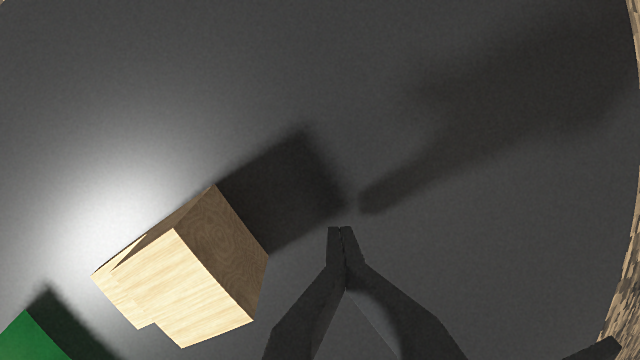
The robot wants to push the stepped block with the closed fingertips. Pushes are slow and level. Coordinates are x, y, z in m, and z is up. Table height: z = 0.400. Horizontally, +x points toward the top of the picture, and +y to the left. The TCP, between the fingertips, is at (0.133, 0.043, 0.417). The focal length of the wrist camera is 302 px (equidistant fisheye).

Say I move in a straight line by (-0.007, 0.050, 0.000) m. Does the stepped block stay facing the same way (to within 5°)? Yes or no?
Yes
